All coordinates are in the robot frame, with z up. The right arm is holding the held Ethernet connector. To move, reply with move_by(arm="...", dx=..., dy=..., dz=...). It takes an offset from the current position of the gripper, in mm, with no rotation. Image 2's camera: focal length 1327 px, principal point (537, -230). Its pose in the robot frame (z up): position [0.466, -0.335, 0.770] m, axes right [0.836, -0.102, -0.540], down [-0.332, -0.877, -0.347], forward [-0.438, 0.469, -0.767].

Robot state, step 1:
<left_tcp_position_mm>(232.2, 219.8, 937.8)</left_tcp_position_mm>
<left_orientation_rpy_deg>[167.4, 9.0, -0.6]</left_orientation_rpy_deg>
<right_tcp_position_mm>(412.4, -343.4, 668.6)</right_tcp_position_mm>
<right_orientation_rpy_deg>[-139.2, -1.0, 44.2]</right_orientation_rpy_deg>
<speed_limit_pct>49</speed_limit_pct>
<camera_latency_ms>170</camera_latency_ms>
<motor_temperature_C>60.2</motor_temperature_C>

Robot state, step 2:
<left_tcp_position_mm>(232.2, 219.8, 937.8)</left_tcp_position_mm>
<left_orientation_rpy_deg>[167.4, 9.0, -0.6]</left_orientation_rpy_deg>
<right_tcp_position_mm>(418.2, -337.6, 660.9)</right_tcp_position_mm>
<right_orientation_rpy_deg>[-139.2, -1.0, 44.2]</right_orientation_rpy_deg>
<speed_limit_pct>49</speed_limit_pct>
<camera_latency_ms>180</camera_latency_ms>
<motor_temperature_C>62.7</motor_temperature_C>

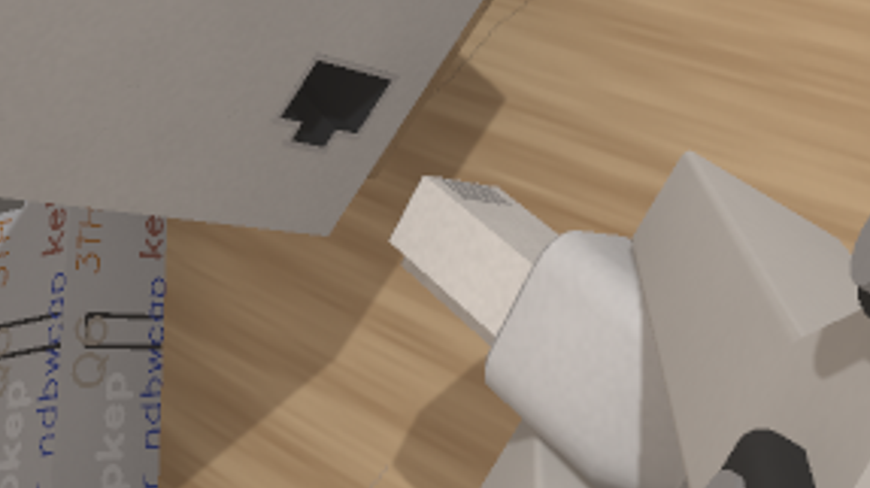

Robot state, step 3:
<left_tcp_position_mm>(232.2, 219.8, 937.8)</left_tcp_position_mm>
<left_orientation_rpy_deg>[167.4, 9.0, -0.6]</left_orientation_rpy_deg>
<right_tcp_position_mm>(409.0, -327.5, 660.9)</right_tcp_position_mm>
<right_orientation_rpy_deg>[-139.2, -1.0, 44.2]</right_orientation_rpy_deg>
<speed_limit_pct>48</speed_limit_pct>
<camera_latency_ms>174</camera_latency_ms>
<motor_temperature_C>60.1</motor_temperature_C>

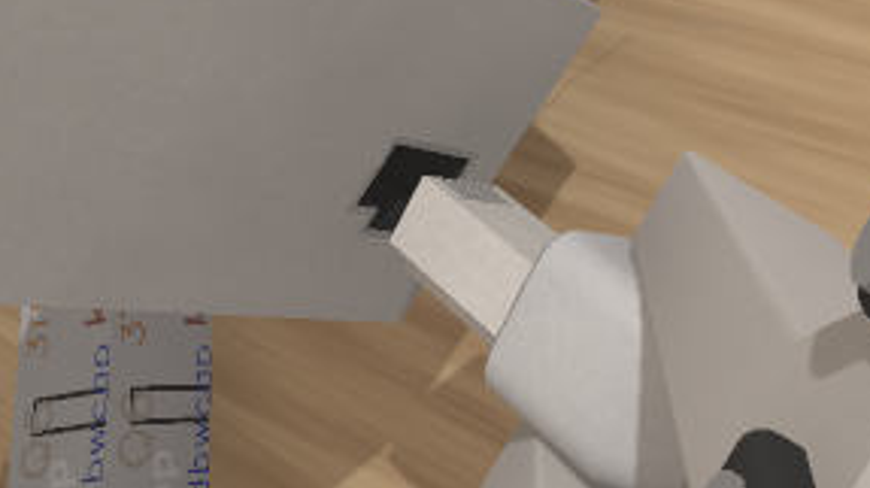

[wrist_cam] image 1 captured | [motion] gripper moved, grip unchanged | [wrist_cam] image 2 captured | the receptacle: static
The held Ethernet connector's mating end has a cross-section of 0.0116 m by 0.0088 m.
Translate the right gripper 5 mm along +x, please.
move_by(arm="right", dx=5.0, dy=0.0, dz=0.0)
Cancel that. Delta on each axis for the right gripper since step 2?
(-9.2, 10.1, 0.0)
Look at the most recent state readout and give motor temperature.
60.1 C
